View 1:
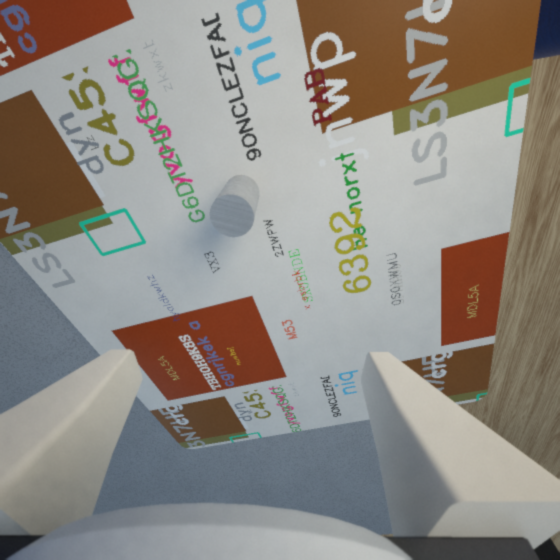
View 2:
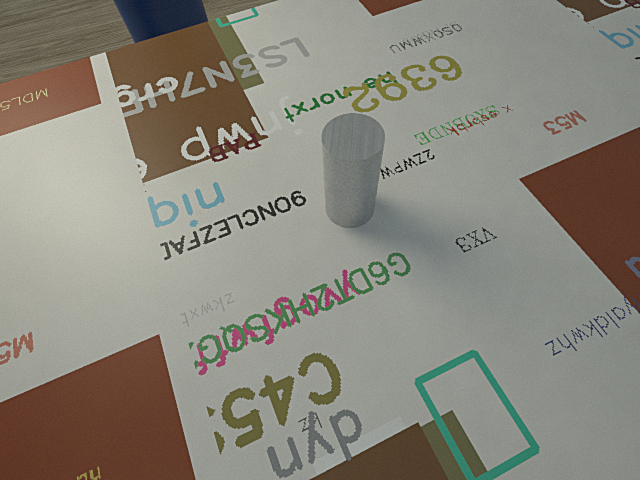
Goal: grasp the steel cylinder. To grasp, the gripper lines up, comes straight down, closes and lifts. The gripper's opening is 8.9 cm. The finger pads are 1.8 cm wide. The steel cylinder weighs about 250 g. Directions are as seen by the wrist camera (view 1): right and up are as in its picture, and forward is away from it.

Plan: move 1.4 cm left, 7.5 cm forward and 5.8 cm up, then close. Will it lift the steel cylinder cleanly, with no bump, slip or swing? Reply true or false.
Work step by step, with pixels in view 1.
Open fingertips: (173, 242) and (308, 244)
Their height above the table: 5.1 cm
Way in: clear.
The fingers overlap it by 0.4 cm from their tips.
They meet a corner or a slope.
That's too steep for friction to hold.
Answer: false

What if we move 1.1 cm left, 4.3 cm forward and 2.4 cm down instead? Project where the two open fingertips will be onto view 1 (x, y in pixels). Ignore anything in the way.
(156, 385) and (320, 386)

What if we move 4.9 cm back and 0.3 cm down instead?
(26, 445) and (428, 447)

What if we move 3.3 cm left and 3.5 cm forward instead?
(107, 344) and (279, 345)

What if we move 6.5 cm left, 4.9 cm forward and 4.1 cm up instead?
(67, 266) and (224, 267)

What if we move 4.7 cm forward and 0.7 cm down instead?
(180, 352) and (338, 353)

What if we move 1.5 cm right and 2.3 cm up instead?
(176, 305) and (401, 308)

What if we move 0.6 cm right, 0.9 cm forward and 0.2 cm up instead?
(162, 353) and (371, 355)
